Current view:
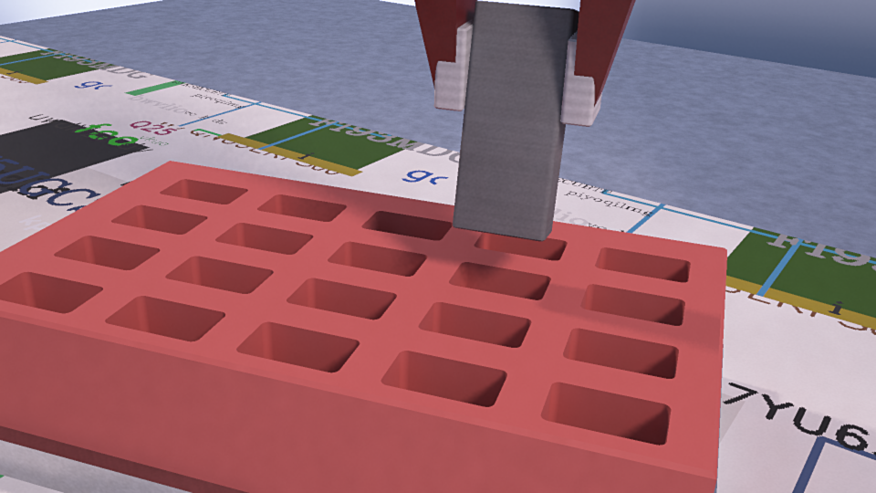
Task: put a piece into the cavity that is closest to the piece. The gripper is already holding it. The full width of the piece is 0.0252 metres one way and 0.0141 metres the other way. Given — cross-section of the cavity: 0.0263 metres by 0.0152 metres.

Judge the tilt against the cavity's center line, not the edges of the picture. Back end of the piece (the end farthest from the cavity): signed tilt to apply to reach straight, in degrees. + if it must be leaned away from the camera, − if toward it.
-12°
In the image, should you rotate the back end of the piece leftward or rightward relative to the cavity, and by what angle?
Leftward, 2°
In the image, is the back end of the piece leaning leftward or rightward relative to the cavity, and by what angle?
Rightward, 2°
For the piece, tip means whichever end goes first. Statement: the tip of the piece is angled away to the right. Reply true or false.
false
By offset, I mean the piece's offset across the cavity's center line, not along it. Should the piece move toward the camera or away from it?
toward
